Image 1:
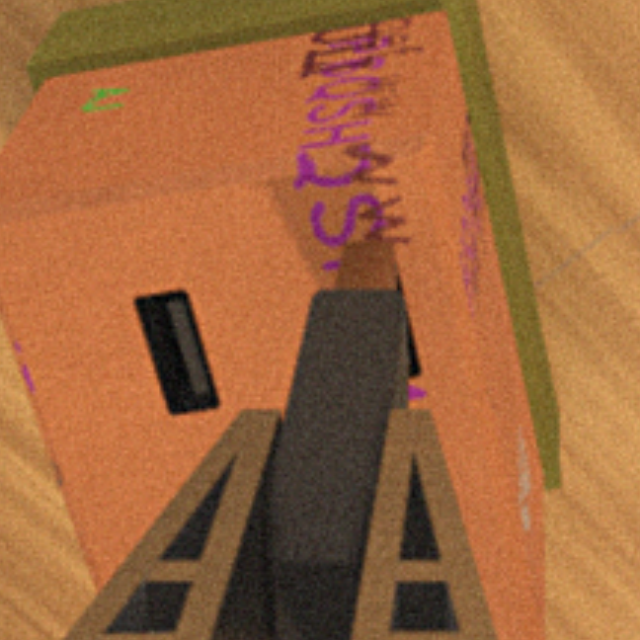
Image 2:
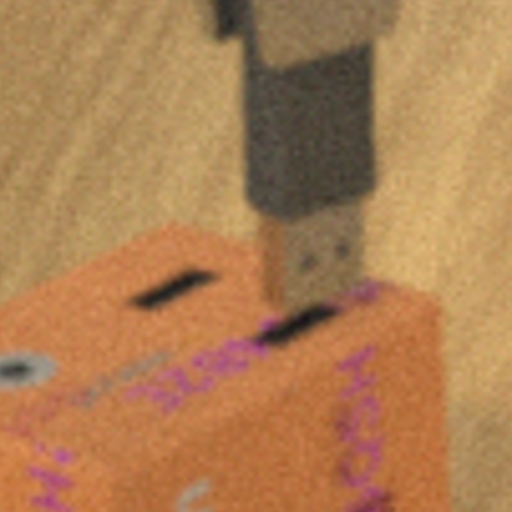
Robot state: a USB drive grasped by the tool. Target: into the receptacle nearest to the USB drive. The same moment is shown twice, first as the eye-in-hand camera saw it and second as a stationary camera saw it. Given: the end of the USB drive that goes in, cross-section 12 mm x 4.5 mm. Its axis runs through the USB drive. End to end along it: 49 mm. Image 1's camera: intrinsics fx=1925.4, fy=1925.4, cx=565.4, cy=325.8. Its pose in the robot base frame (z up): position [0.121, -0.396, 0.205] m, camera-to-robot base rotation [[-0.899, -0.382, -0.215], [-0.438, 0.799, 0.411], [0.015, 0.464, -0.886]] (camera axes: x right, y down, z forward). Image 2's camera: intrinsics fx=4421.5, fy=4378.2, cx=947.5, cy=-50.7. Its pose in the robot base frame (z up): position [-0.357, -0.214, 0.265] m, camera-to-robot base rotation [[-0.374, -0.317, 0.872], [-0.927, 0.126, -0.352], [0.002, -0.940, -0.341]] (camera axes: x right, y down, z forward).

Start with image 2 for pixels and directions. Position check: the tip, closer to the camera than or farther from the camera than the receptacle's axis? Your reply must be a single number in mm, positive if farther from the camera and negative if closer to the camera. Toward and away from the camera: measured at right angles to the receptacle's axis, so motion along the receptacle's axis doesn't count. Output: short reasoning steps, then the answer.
Image 2: tip at (313, 296), receptacle at (297, 325)
Image 1: tip at (371, 302), receptacle at (381, 320)
Let g be the gap along the axis, d the offset away from image 2's camera, and s the offset to the right in image 2
s ≈ 2.1 mm
In image 2 it looks 3.3 mm out along the axis: 0.91 g + 0.42 d = 3.3
In image 1 it looks -1.1 mm across the axis (right is positive): -0.88 d + 0.48 s = -1.1
Solving: g = 2.5 mm, d = 2.4 mm
So: 2.4

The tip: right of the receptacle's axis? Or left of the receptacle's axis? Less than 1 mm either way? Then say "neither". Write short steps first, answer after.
Tip at (313, 296), receptacle at (297, 325)
Gap along the axis ≈ 2.5 mm
Pushed straight in, it lands at (315, 315)
Its miss has a component of 18.2 px right
Scale that way ≈ 8.8 px/mm
Offset = 18.2 / 8.8 = 2.1 mm
So: right

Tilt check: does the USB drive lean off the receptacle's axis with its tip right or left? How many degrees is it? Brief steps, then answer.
Tip at (313, 296)
20 mm back along its center line: (309, 135)
If it were straight, that would be at (305, 136)
The difference has a component of 4.2 px right
At about 8.91 px/mm, that's 4.2 / 8.91 = 0.5 mm
Its rear end leans asin(0.5 / 20) = 1° that way, so its tip points left
So: left, 1°

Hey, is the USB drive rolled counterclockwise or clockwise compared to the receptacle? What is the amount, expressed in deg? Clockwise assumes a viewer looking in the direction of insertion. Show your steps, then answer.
Across its tip, its midline runs from (272, 310) to (354, 281)
Matched to the receptacle, that would run from (279, 313) to (347, 279)
So it's rolled about 11° clockwise
So: clockwise, 11°

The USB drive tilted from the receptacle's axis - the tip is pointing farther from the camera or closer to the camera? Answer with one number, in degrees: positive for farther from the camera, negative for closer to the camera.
-1

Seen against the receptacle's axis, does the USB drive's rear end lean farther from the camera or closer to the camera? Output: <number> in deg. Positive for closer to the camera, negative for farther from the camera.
-1
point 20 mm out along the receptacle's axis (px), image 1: (364, 435)
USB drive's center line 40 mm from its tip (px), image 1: (330, 550)
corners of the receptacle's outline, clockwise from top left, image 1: (338, 263), (394, 254), (423, 376), (369, 385)
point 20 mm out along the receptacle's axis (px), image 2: (288, 165)
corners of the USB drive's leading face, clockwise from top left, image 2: (260, 305), (341, 276), (366, 287), (285, 316)
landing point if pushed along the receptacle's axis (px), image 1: (373, 289)
